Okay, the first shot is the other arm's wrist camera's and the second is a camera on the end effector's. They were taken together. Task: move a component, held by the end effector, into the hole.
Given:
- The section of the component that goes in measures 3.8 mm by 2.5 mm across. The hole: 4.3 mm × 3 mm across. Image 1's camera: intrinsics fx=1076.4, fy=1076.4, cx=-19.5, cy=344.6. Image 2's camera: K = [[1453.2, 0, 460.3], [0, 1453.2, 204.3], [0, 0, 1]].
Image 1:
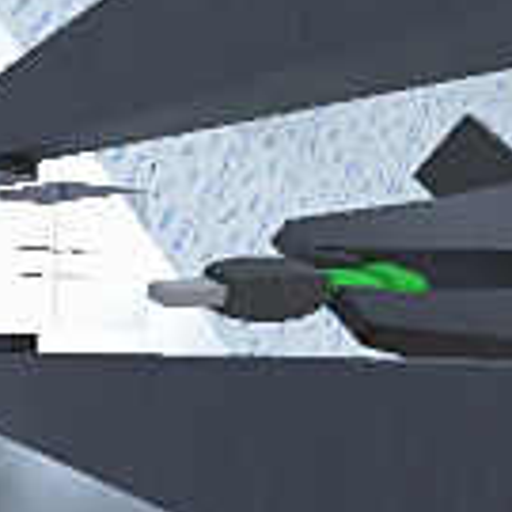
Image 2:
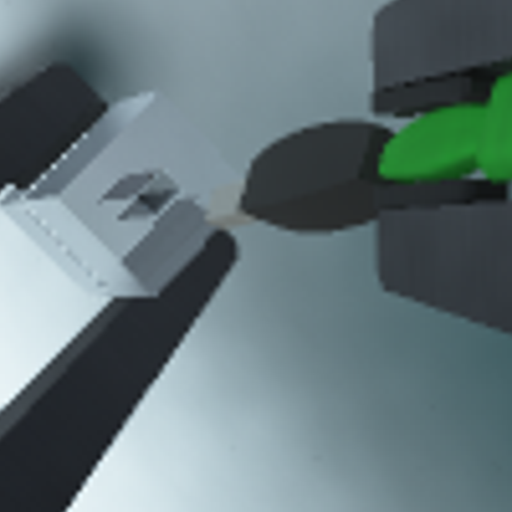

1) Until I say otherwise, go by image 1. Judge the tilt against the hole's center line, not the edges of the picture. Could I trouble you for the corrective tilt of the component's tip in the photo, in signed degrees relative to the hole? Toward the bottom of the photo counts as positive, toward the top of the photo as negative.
-3°
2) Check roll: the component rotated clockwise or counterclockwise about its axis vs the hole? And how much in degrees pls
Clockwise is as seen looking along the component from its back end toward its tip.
Unclear from this view: somewhere between 1° clockwise and 36° counterclockwise. I'd look again from closer, or from another side.
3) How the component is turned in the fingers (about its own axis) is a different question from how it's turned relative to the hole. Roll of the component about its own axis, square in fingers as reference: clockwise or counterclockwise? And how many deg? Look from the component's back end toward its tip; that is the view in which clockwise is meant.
Hard to tell from this view: somewhere between 36° clockwise and 1° counterclockwise. I'd look again from closer, or from another side.
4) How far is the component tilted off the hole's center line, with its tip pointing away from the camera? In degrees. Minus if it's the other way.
-3
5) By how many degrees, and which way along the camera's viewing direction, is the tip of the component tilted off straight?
3° toward the camera
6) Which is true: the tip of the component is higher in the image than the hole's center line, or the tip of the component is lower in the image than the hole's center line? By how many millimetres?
3 mm lower
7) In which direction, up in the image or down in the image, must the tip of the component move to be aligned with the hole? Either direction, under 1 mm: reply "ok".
up
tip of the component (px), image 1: [157, 294]
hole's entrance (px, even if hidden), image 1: [93, 265]
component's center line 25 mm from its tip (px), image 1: [269, 288]
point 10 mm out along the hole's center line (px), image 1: [149, 268]
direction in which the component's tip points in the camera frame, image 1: [-0.74, 0.07, -0.67]
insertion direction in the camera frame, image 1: [-0.77, 0.00, -0.64]
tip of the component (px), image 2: [218, 209]
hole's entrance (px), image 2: [158, 192]
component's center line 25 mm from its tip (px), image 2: [327, 178]
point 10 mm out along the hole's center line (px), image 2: [194, 187]
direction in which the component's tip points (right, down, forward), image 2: [-0.54, 0.12, 0.83]
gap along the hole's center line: 11 mm
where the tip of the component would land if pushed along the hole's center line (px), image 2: [176, 213]
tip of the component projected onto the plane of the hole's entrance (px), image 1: [94, 292]
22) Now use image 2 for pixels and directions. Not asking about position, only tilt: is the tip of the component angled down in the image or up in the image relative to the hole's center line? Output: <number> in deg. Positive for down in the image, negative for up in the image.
+4
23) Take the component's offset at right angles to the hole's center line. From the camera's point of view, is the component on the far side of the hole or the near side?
The far side
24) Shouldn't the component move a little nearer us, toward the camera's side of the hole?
Yes
